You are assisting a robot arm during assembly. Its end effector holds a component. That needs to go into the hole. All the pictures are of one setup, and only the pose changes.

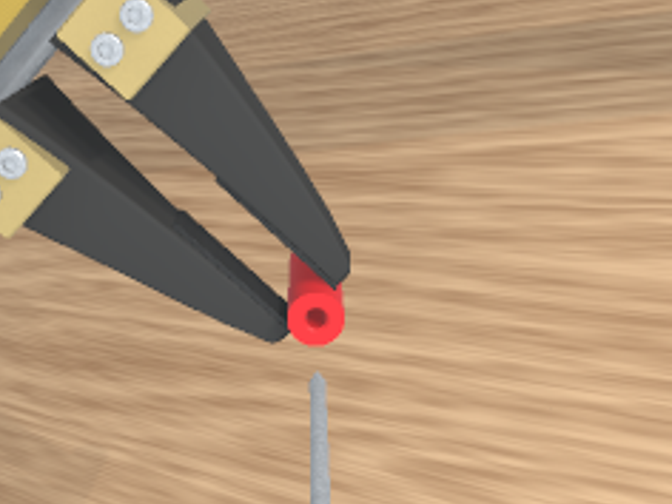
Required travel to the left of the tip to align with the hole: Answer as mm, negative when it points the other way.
0.0
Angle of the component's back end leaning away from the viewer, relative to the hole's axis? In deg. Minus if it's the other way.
0
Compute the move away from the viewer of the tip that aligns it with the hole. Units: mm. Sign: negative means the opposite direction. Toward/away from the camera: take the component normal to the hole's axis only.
0.0
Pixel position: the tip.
(317, 372)

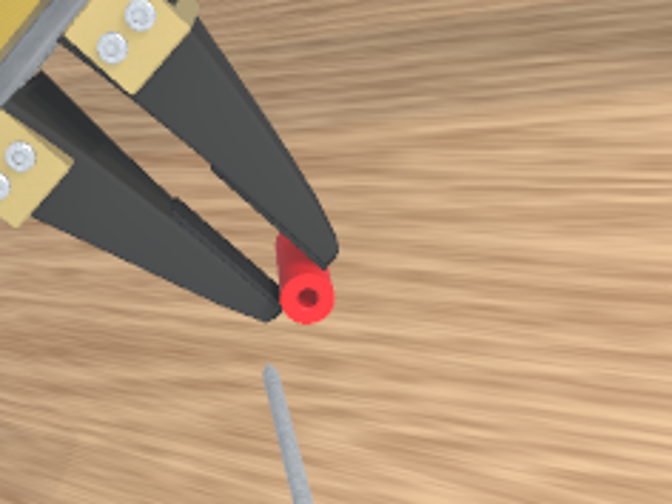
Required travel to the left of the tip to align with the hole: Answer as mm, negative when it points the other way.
-9.3
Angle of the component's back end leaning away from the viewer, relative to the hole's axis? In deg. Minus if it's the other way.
2
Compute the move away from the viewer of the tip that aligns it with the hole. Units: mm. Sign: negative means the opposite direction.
4.8
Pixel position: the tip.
(267, 363)

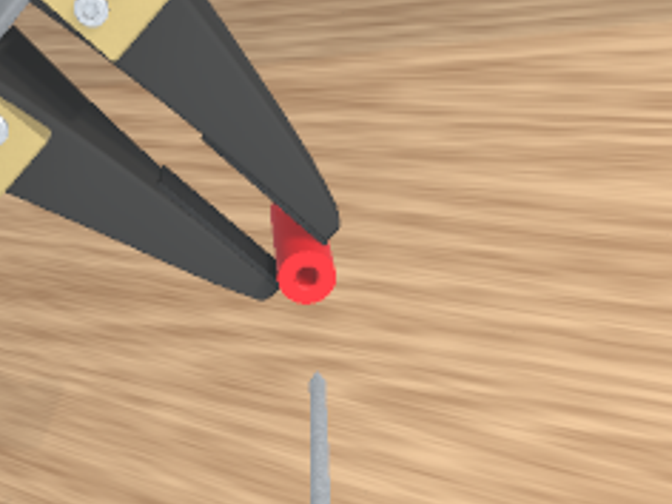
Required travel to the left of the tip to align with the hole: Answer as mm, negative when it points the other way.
-1.1
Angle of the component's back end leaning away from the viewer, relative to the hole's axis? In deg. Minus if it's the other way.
-6
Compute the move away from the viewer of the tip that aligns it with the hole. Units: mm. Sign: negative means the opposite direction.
-5.9
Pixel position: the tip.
(317, 372)

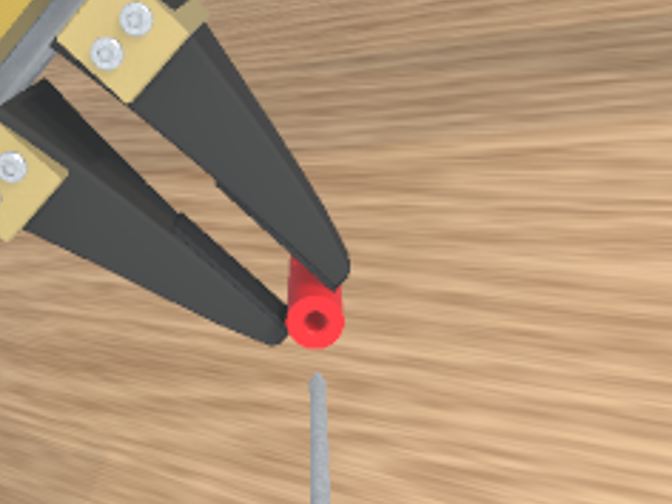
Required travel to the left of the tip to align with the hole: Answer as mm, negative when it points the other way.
0.1
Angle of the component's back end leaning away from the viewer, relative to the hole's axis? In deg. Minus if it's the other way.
0
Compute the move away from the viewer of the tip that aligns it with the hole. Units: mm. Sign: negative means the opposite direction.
0.7
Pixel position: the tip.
(317, 372)

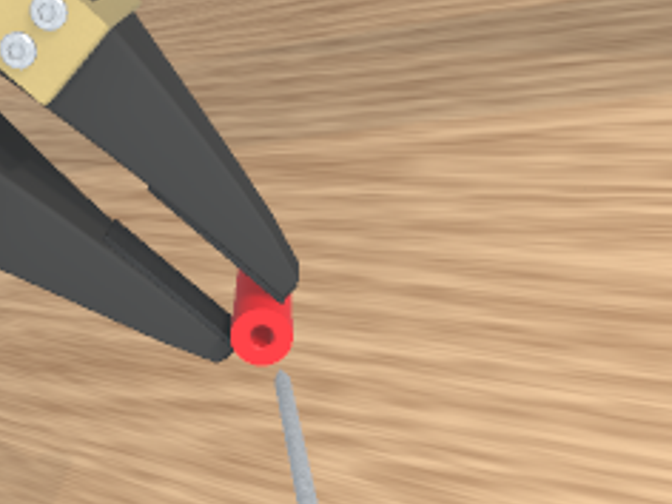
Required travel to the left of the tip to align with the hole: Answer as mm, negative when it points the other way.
3.5
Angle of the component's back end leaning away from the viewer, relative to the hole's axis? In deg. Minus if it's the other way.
0
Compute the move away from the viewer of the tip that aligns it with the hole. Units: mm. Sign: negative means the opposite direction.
-2.1
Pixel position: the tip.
(280, 370)

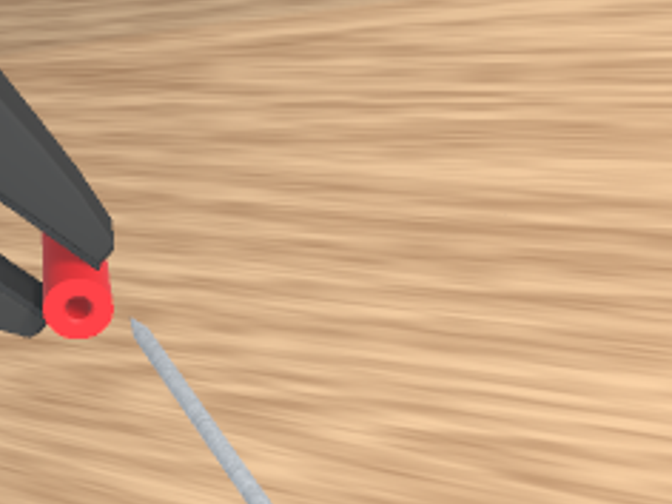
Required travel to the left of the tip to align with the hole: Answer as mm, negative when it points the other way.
8.5
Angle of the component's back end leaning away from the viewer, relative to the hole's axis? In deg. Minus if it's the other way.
11
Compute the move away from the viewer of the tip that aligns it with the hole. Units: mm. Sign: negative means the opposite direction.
0.4
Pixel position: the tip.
(131, 318)

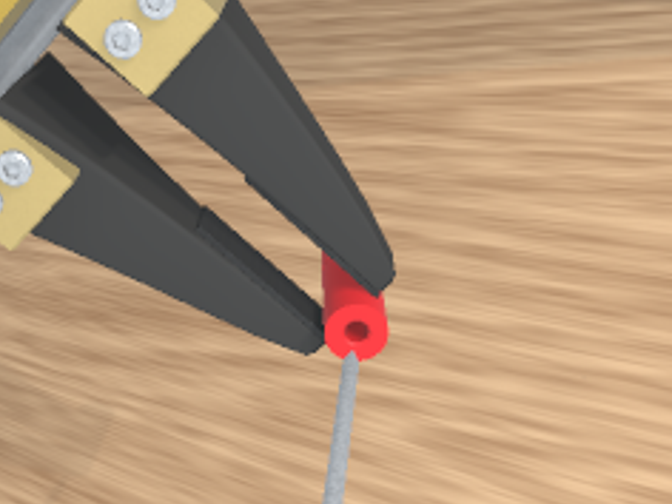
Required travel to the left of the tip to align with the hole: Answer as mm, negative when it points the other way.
-1.0
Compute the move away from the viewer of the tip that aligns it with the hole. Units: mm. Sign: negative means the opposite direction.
-0.9
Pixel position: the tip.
(352, 351)

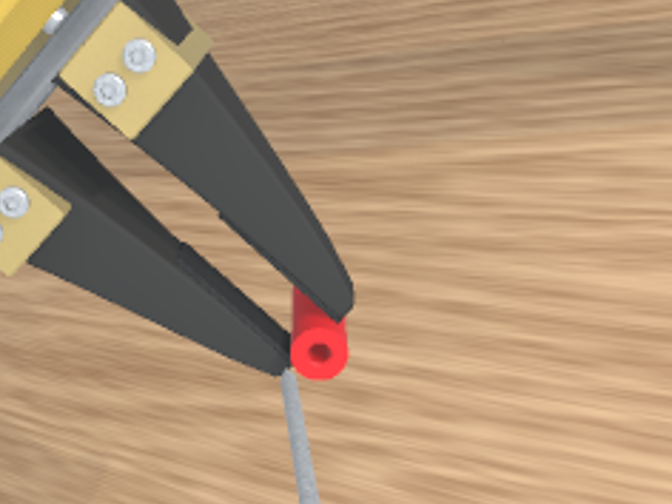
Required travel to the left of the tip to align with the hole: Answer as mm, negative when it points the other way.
-6.3
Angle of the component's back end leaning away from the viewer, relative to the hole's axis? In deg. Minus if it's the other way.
0
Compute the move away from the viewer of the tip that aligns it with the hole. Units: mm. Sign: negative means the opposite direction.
7.1
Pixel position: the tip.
(286, 369)
